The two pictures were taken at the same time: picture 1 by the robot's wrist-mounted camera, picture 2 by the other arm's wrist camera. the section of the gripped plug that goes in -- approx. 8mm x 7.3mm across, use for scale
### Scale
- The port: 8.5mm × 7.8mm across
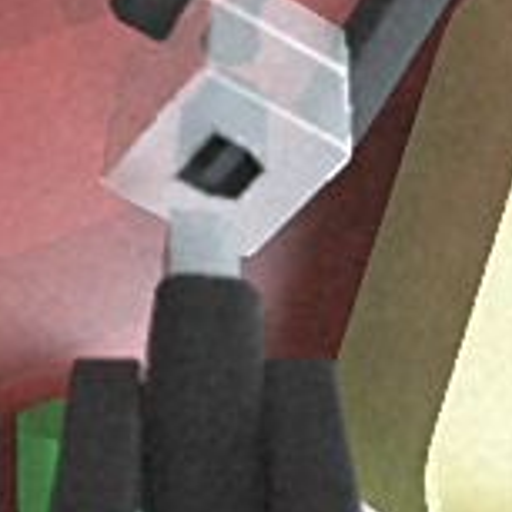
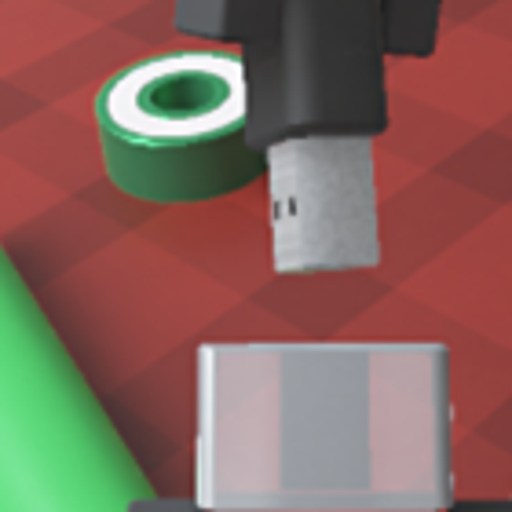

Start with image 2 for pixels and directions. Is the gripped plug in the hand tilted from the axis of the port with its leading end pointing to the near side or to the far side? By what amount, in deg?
2° to the far side

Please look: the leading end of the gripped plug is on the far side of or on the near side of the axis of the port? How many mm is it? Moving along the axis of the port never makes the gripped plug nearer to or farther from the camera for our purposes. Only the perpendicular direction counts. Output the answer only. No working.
3.7 mm to the far side

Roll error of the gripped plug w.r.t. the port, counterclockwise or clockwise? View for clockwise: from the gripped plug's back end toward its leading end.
counterclockwise

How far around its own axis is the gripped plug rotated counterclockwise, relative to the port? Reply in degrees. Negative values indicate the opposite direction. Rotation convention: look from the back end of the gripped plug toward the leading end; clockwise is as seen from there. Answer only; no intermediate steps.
26
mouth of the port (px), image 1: (222, 169)
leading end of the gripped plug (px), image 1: (199, 235)
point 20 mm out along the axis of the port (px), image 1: (214, 303)
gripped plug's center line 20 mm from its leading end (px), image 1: (201, 381)
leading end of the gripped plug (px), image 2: (324, 268)
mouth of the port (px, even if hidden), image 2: (323, 349)
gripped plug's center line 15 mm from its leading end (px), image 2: (314, 109)
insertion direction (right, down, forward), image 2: [0.00, 0.98, -0.18]
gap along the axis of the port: 7.5 mm
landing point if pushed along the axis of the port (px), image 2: (325, 350)
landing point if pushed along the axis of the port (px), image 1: (203, 188)
